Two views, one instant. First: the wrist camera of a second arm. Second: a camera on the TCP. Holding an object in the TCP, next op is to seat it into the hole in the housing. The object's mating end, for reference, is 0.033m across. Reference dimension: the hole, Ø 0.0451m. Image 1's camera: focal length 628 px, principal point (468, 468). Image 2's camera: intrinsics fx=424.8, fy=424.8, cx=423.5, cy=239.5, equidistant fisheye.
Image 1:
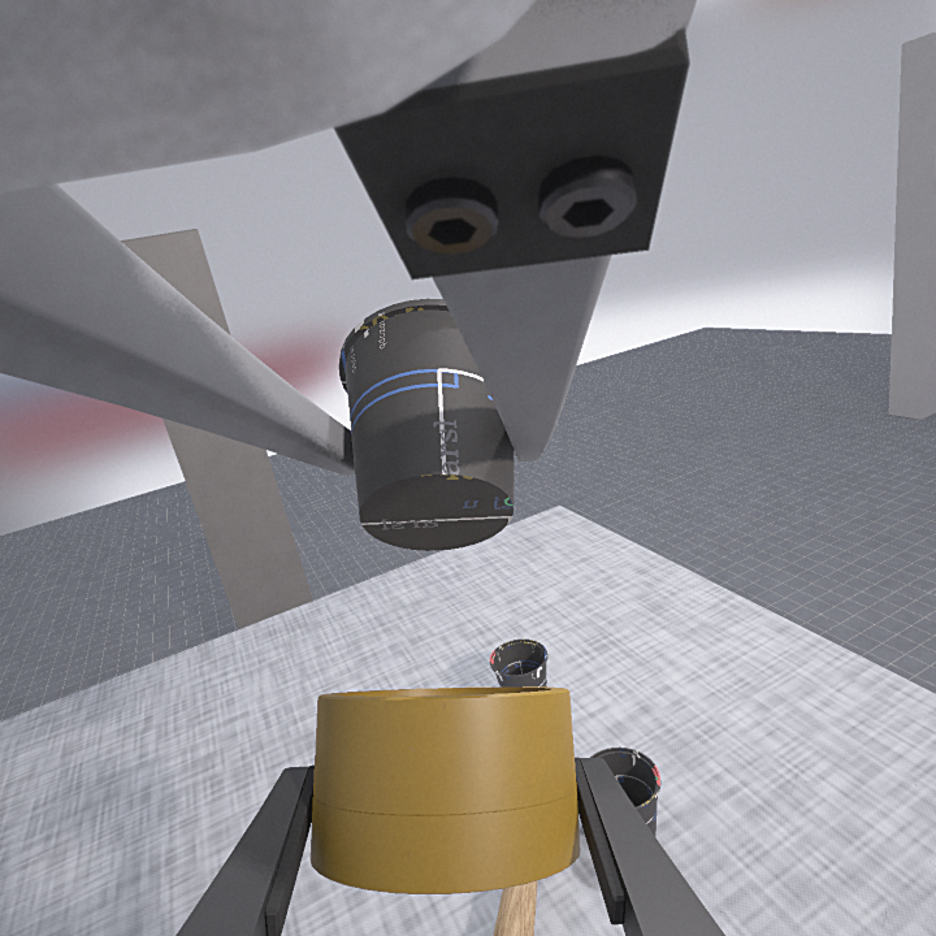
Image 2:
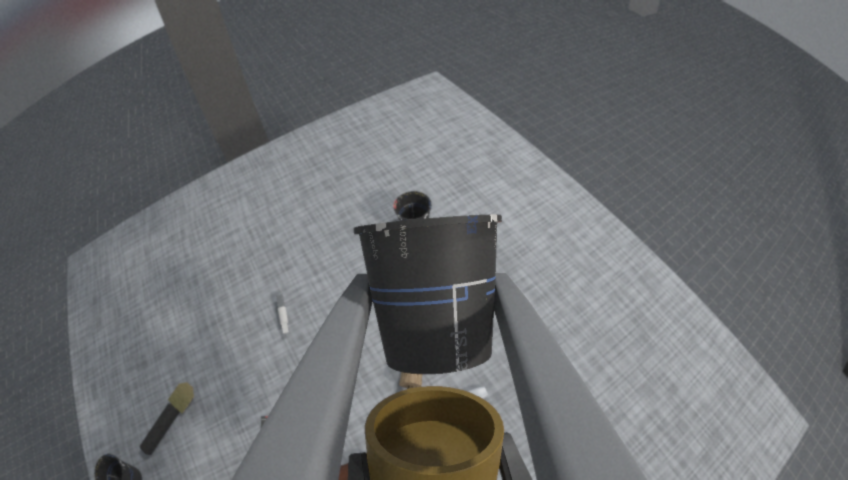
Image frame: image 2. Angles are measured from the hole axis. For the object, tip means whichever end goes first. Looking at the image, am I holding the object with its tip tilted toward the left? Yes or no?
No
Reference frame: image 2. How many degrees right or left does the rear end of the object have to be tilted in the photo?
6° right.
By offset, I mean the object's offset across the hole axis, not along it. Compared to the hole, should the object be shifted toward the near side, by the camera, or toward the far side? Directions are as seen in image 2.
Toward the far side, 9.3 mm.
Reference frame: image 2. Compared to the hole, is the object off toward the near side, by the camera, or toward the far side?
Toward the near side, 9.3 mm.
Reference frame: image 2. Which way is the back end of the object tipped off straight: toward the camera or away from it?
The back end is tipped away from the camera.
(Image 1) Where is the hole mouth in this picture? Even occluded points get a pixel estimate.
(444, 691)
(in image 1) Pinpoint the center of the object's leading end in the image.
(437, 516)
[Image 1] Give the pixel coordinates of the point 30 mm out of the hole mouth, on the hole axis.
(443, 550)
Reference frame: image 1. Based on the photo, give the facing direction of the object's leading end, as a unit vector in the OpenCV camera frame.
[0.07, 0.83, -0.55]
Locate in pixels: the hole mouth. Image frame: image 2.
(434, 424)
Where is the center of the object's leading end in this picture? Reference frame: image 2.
(439, 357)
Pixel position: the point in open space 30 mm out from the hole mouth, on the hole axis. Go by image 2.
(435, 357)
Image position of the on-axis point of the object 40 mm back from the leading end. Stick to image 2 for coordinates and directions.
(428, 230)
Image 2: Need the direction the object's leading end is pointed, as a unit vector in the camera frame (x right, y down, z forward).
[0.09, 1.00, 0.00]
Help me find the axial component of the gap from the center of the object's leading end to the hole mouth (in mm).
35.7 mm
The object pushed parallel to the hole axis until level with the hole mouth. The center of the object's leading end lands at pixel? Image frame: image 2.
(436, 440)
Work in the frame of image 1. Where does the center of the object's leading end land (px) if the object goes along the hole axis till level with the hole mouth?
(438, 693)
